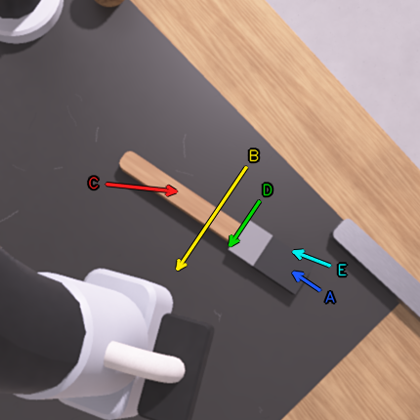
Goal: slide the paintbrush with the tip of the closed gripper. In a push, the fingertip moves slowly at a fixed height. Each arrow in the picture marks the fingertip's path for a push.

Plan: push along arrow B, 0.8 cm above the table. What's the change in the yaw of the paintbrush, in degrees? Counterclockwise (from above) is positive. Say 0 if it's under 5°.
41
